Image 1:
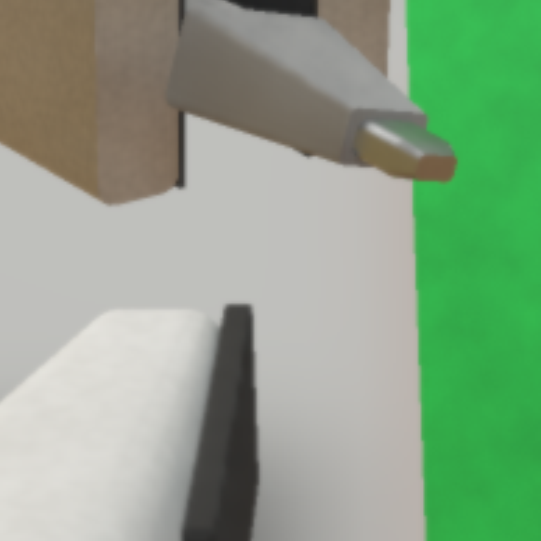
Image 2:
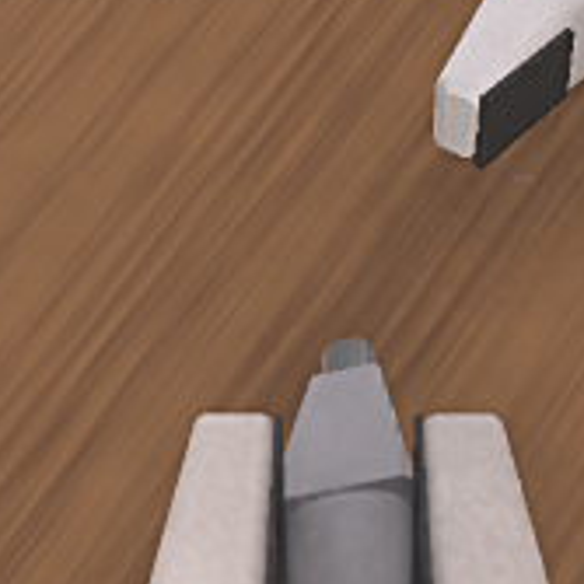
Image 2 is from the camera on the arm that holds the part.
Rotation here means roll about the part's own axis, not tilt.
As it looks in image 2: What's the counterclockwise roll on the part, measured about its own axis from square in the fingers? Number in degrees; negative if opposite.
15
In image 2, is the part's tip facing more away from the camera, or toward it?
Away
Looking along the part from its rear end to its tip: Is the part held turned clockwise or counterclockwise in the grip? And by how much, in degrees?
Counterclockwise, 15 degrees
